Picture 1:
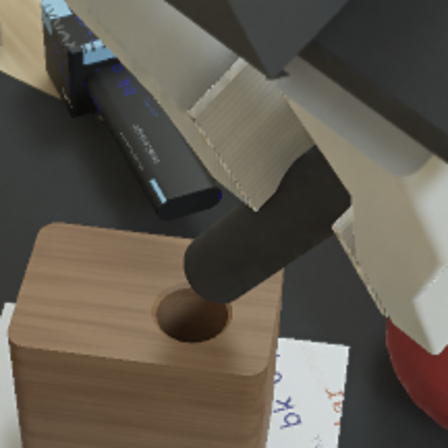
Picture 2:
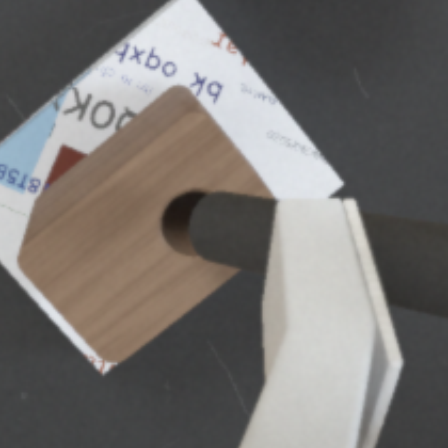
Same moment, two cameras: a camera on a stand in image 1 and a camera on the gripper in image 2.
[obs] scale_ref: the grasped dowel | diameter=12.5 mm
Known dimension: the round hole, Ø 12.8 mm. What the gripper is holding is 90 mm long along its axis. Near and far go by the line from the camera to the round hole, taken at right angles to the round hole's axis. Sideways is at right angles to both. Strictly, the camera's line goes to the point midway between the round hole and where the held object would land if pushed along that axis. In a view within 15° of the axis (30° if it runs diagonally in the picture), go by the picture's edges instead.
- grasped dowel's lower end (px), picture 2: (218, 226)
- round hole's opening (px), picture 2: (195, 225)

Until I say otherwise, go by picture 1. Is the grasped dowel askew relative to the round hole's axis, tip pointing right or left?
left
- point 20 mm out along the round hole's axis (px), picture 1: (193, 234)

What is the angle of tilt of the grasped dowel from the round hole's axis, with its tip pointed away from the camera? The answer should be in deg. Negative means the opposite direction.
21

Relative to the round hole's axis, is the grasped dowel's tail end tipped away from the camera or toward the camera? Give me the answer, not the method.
toward
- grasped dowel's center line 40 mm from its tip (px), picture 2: (389, 259)
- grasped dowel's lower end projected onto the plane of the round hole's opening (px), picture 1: (215, 313)
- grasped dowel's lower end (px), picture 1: (216, 268)
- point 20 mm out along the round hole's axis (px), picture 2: (205, 256)

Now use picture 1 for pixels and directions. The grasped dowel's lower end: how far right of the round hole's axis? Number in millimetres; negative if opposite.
4
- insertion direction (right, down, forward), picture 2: [0.00, -0.17, 0.99]
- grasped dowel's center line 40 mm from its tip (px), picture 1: (335, 182)
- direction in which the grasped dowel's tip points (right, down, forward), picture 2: [-0.52, -0.04, 0.85]
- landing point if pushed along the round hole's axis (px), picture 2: (211, 209)
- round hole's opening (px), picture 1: (192, 312)
